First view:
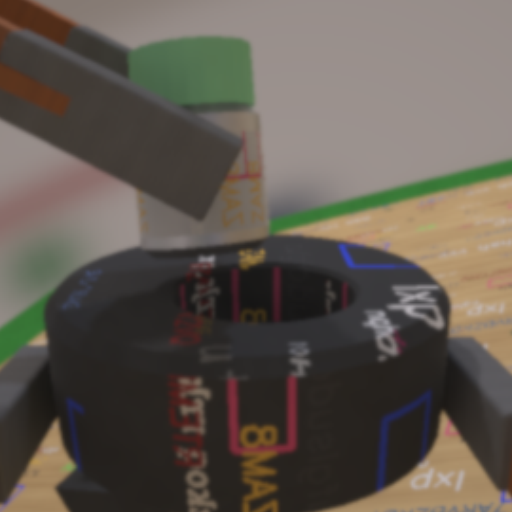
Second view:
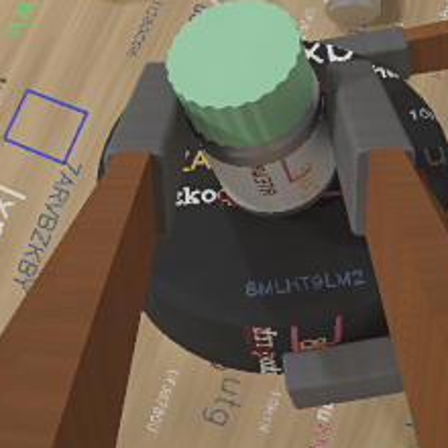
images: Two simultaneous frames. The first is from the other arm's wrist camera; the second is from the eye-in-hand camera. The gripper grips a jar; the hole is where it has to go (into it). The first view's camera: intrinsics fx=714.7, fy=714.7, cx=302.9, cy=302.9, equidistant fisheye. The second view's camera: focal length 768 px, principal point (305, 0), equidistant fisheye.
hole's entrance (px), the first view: (264, 288)
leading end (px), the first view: (206, 251)
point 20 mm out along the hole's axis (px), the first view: (264, 183)
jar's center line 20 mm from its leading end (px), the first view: (196, 147)
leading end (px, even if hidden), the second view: (280, 168)
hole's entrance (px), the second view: (297, 142)
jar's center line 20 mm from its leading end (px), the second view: (258, 114)
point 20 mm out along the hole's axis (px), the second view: (294, 82)
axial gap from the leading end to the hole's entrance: 0.0062 m
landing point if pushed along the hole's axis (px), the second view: (282, 185)
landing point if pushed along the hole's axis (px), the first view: (207, 282)

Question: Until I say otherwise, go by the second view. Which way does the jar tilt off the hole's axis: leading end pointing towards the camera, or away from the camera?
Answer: away

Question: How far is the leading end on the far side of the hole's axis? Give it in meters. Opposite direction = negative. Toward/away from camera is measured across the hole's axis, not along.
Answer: -0.0113

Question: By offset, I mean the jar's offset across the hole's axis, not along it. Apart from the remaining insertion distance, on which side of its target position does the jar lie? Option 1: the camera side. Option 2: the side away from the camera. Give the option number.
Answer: 1

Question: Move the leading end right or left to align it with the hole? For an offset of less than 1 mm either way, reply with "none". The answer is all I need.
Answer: right

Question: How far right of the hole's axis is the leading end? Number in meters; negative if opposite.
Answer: -0.0039

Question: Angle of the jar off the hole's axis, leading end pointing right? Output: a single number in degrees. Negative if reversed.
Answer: 10

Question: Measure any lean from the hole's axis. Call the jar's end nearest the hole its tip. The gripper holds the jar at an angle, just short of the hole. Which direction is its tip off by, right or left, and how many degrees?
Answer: Right, 10 degrees
